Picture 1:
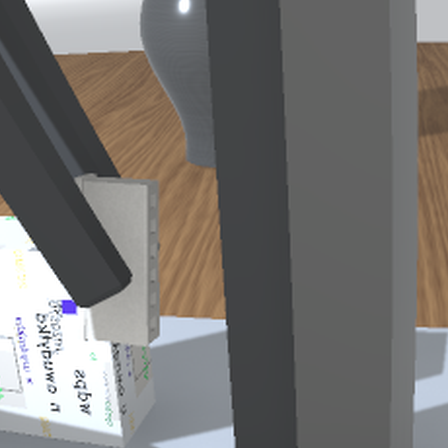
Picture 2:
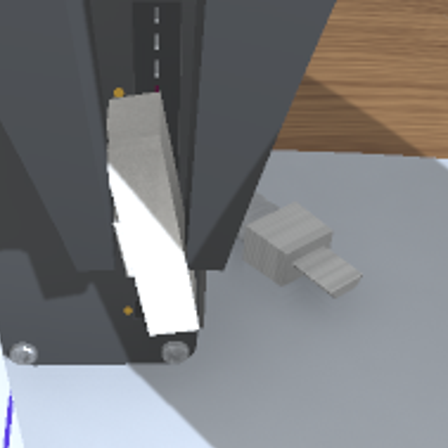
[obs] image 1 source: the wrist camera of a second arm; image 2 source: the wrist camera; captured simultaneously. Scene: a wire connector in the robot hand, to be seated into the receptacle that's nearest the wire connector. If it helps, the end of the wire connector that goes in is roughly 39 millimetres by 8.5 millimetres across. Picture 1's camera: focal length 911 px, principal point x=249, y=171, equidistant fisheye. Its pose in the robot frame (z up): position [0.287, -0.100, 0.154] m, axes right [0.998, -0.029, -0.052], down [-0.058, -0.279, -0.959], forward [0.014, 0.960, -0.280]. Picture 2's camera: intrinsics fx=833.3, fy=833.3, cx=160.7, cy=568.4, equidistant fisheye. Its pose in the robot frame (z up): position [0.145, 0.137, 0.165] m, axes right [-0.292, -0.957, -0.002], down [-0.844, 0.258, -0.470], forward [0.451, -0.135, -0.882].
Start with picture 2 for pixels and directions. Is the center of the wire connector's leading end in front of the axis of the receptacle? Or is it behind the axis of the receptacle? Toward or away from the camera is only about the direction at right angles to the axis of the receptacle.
behind
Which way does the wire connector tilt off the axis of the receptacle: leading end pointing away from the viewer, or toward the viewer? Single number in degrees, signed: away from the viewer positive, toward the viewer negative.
1.4
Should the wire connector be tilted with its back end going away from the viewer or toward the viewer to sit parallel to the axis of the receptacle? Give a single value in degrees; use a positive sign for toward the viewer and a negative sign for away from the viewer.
-1.4
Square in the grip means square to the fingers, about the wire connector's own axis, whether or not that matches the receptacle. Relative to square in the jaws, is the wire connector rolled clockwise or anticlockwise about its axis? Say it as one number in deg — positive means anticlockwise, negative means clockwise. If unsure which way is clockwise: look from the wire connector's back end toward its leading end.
9.7
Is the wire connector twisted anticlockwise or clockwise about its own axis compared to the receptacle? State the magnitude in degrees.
anticlockwise, 9.7°
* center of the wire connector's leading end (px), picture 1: x=153, y=263
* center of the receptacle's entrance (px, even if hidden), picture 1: x=233, y=234
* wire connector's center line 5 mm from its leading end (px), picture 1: x=133, y=261
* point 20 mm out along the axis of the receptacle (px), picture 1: x=152, y=230
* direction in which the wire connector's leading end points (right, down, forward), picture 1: [0.96, 0.05, -0.26]
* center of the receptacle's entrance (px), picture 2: x=156, y=91
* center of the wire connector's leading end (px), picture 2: x=155, y=186
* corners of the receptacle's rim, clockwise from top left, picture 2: x=131, y=1, x=181, y=1, x=179, y=172, x=135, y=172
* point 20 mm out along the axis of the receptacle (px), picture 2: x=156, y=145
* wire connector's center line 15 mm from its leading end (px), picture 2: x=154, y=235
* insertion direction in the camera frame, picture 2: [0.00, -0.88, 0.47]
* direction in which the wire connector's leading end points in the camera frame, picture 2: [0.00, -0.87, 0.49]
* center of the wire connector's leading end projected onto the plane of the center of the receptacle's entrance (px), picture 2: x=156, y=127
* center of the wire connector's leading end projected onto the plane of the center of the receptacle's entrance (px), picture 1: x=236, y=268
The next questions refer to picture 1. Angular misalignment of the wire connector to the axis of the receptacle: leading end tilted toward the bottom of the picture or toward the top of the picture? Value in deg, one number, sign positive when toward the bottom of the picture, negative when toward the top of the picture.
1.2
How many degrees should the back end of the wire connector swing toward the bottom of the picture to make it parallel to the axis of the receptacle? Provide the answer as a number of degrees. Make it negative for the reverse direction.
1.2
